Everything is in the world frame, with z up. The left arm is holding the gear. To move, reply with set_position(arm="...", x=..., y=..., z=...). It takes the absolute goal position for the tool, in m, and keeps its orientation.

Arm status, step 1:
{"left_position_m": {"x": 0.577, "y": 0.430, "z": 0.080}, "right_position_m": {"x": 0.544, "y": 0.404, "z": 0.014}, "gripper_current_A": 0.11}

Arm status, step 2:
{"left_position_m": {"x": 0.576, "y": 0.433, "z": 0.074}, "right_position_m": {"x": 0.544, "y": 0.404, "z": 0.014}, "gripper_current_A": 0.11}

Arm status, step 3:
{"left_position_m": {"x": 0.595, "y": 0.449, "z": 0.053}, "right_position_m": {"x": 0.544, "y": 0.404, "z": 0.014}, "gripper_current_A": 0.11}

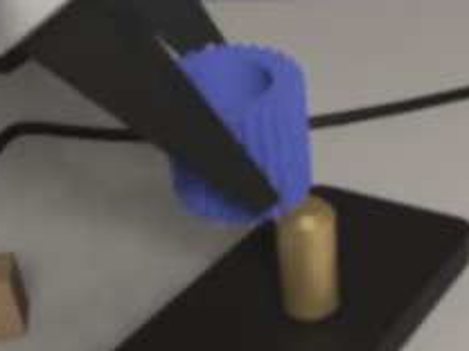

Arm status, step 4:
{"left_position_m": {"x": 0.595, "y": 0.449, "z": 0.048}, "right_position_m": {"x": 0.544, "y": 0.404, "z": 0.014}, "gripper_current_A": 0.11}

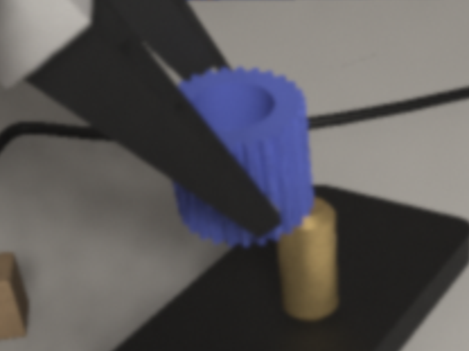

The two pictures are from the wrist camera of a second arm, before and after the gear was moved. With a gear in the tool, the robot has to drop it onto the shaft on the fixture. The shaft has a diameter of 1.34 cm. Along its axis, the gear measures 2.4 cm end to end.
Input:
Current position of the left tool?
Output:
{"x": 0.595, "y": 0.449, "z": 0.048}
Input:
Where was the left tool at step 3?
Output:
{"x": 0.595, "y": 0.449, "z": 0.053}
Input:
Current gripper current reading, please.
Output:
0.11 A
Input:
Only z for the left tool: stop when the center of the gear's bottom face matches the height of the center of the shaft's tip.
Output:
set_position(arm="left", x=0.595, y=0.449, z=0.045)
